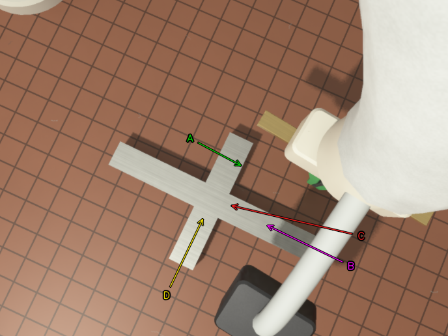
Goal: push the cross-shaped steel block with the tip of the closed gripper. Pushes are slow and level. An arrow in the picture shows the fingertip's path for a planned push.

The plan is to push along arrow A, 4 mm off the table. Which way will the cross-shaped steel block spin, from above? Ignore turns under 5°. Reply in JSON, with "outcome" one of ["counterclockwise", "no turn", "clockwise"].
{"outcome": "clockwise"}
